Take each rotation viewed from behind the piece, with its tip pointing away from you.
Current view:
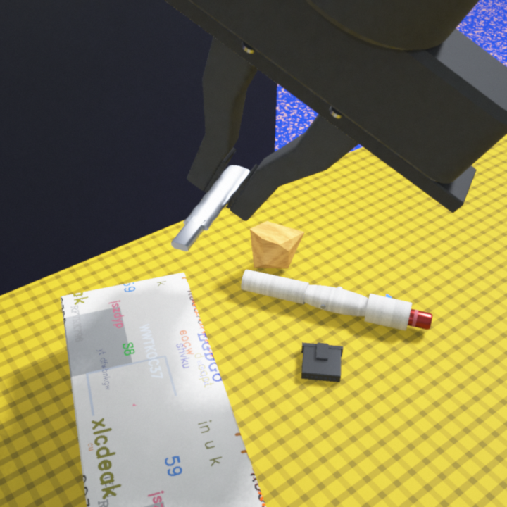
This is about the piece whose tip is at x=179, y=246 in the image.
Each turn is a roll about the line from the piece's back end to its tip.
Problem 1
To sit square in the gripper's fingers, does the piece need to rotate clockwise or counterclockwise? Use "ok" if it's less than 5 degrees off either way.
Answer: Counterclockwise

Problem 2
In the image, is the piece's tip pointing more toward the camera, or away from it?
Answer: Toward

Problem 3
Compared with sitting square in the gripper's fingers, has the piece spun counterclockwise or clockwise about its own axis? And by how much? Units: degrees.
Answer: Clockwise, 32 degrees
